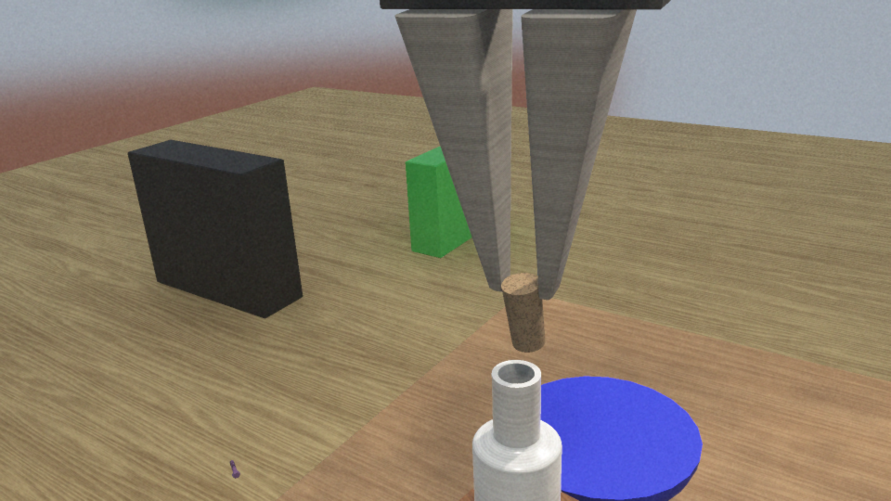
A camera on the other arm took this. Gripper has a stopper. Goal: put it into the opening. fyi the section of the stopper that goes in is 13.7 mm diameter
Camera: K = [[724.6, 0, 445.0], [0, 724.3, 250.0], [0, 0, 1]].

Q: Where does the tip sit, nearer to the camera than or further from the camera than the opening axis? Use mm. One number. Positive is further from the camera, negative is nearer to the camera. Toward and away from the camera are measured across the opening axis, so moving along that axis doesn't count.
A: 6

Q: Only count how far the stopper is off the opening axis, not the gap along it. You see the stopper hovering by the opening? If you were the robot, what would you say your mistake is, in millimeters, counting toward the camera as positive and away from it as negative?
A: -6 mm

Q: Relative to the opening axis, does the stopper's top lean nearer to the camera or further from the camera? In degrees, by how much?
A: Nearer, 7°

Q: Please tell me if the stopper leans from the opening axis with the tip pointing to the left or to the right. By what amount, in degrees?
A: Right, 6°

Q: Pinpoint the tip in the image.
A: [528, 341]

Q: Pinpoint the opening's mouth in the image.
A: [516, 373]

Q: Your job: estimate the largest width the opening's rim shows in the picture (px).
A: 37 px

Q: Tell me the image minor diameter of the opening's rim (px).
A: 20 px

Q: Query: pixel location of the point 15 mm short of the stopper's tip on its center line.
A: [524, 310]

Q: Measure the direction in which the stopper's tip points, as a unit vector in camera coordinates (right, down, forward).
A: [0.16, 0.85, 0.50]

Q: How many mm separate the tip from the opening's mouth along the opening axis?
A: 10 mm

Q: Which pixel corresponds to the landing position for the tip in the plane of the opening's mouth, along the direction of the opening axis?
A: [528, 364]
